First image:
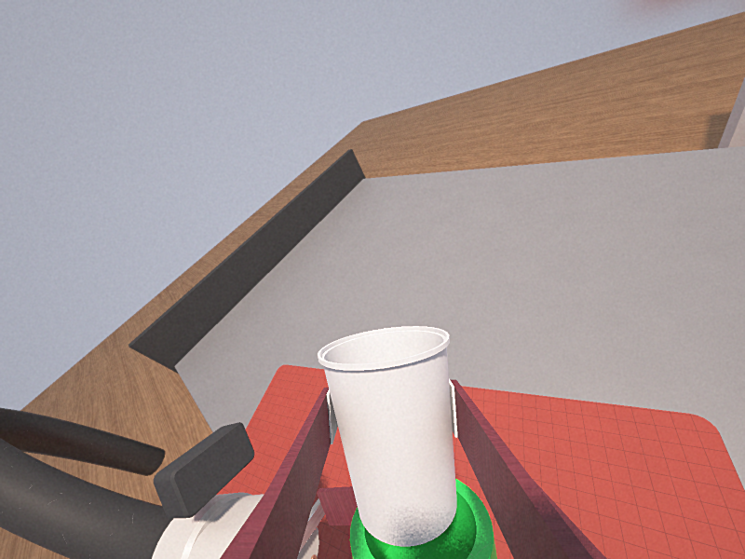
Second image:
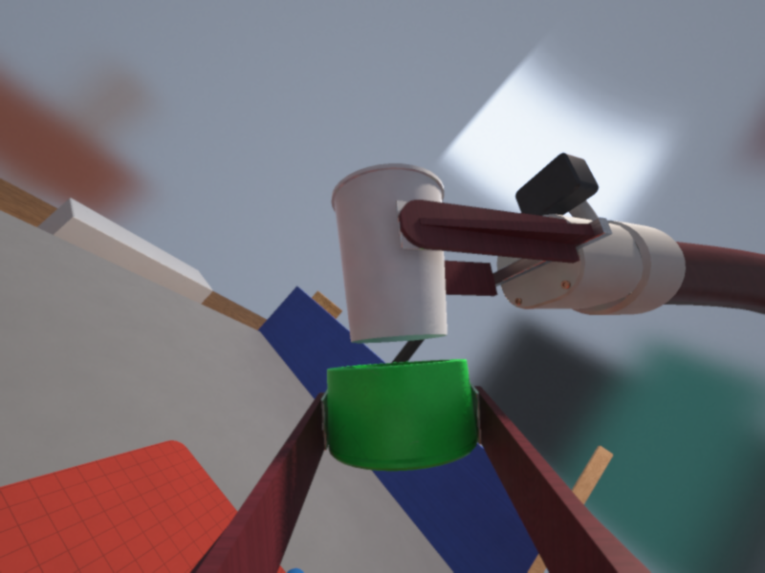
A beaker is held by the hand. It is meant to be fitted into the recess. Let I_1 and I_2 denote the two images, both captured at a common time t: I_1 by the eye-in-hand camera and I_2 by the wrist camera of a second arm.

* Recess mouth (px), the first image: (418, 519)
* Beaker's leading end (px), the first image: (406, 498)
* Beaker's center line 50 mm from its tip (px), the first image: (390, 392)
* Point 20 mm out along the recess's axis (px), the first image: (412, 477)
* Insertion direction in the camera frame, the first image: [0.15, 0.99, 0.02]
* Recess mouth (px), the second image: (396, 363)
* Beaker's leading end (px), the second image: (398, 339)
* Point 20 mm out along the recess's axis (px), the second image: (393, 321)
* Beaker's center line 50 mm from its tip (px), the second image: (390, 241)
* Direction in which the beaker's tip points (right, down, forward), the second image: [0.07, 0.97, -0.24]
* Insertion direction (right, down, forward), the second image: [0.07, 0.97, -0.24]
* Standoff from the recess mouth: 11.3 mm
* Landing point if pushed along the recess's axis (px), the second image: (400, 363)
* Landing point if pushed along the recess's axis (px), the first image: (410, 521)
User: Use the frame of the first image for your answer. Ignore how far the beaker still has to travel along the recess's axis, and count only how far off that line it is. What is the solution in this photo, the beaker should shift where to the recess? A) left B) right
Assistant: B
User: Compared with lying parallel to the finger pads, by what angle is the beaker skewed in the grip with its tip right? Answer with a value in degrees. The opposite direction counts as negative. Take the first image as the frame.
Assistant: 4
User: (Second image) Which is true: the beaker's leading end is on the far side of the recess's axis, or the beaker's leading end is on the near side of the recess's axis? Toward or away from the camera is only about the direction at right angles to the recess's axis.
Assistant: Near side
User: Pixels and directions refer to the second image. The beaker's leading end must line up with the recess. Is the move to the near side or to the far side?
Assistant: Far side
